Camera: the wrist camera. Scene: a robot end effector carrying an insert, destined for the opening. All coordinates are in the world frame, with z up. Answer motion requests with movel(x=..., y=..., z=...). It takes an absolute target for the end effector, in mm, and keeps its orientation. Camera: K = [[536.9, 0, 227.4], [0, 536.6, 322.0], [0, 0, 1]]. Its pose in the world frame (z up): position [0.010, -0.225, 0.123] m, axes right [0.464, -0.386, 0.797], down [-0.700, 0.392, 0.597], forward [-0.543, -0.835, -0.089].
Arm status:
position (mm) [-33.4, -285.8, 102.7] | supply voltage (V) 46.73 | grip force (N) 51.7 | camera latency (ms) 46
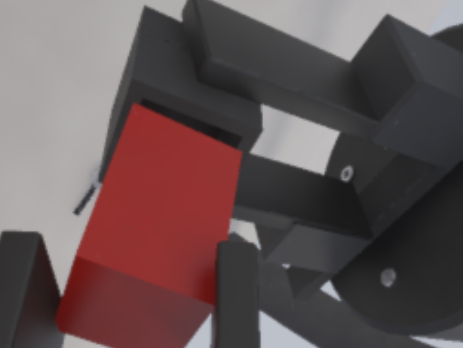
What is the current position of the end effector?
[-33.4, -285.8, 102.7]

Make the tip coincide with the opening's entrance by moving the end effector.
movel(x=-35.0, y=-295.3, z=99.1)
